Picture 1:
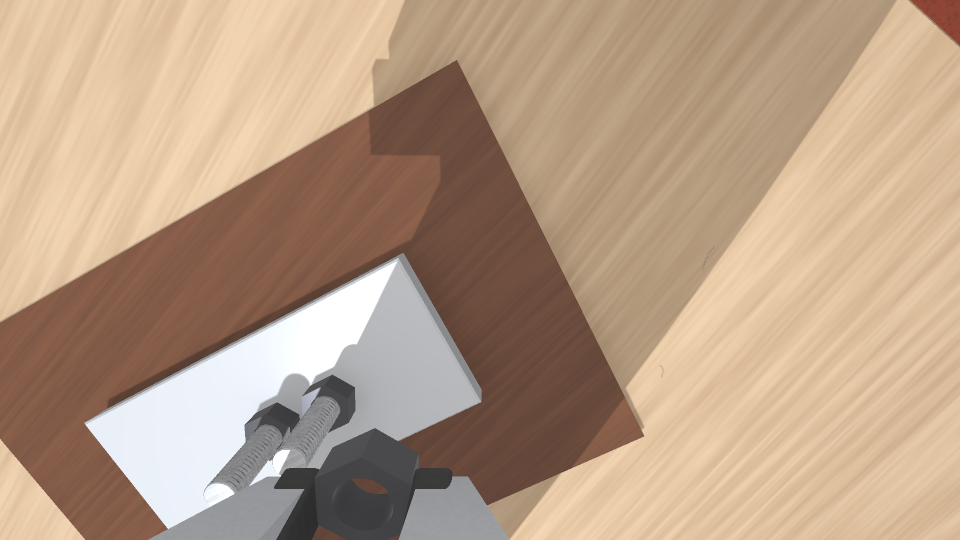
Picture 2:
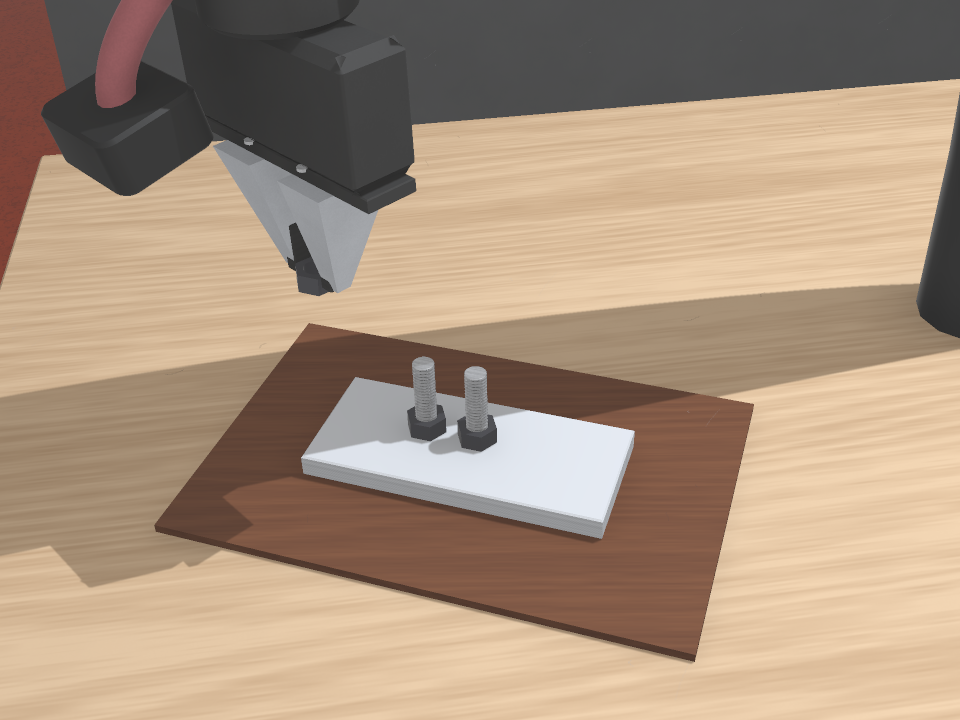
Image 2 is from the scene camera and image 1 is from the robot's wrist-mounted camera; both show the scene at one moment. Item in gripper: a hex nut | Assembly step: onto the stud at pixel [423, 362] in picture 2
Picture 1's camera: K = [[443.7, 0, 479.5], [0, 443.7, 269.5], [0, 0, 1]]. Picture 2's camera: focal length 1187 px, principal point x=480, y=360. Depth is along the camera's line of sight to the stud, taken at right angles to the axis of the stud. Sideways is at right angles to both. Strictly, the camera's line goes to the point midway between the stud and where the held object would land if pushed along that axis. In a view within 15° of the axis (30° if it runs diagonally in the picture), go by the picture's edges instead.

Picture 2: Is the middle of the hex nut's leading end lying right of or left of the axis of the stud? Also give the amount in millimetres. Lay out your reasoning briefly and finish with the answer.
Leading end at x=316, y=284, stud at x=423, y=362
Gap along the axis ≈ 36.6 mm
Pushed straight on, it lands at x=325, y=354
Its miss has a component of 96.4 px left
Scale that way ≈ 2.31 px/mm
Offset = 96.4 / 2.31 = 41.7 mm
Answer: Left, 41.7 mm
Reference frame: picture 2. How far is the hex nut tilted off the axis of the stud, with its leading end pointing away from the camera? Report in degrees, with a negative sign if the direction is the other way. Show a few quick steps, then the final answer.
If it were straight, the hex nut would be seen about 57° from end-on
It's seen about 57° from end-on
Its rear end leans 57 - 57 = 0°
Answer: 0
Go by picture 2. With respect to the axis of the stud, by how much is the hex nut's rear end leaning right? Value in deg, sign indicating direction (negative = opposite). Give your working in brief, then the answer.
Leading end at x=316, y=284
10 mm back along its center line: x=315, y=264
If it were straight, that would be at x=314, y=264
The difference has a component of 0.9 px right
At about 2.43 px/mm, that's 0.9 / 2.43 = 0.4 mm
Its rear end leans asin(0.4 / 10) = 2° that way, so its leading end points left
Answer: 2
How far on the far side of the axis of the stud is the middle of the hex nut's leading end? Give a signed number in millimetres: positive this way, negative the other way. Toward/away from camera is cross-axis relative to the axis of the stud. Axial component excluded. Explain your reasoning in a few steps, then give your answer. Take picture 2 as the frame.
Picture 2: leading end at x=316, y=284, stud at x=423, y=362
Picture 1: leading end at x=376, y=470, stud at x=288, y=464
Let g be the gap along the axis, d the offset away from picture 2's camera, and s the offset to the right in picture 2
s ≈ -41.8 mm
In picture 2 it looks 35.5 mm out along the axis: 0.8 g + 0.6 d + 0.03 s = 35.5
In picture 1 it looks 14.2 mm across the axis (right is positive): 1.0 d - 0.04 s = 14.2
Solving: g = 36.5 mm, d = 12.5 mm
Answer: 12.5
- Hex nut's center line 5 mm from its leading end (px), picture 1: x=368, y=489
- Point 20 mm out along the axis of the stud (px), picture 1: x=252, y=518
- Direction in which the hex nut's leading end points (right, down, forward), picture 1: [0.05, -0.24, 0.97]
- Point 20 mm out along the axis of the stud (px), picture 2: x=420, y=325
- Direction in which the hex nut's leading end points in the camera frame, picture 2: [-0.02, 0.80, 0.61]
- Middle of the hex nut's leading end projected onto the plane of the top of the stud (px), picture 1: x=409, y=380
